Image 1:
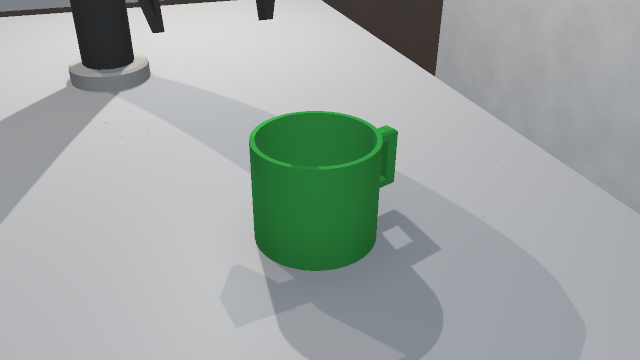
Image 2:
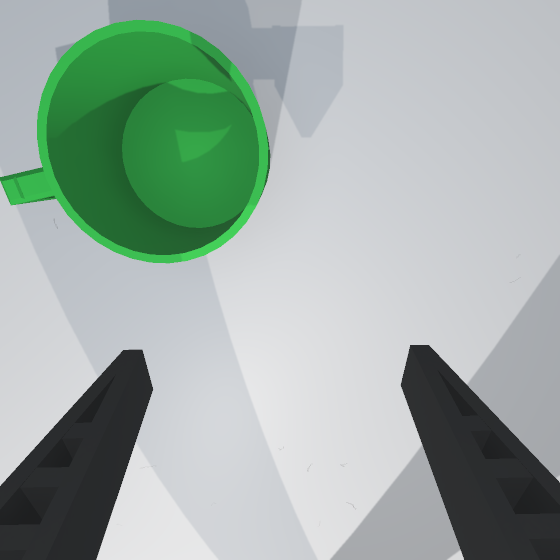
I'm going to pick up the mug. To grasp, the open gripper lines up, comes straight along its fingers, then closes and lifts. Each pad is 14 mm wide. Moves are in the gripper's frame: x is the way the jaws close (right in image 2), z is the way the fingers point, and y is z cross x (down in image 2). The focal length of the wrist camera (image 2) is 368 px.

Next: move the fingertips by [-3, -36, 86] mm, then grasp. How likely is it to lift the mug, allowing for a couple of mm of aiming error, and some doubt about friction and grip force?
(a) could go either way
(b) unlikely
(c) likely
c

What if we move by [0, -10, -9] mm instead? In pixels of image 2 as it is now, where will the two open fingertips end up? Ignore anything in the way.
[126, 367] and [426, 362]

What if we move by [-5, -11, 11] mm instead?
[132, 310] and [381, 306]
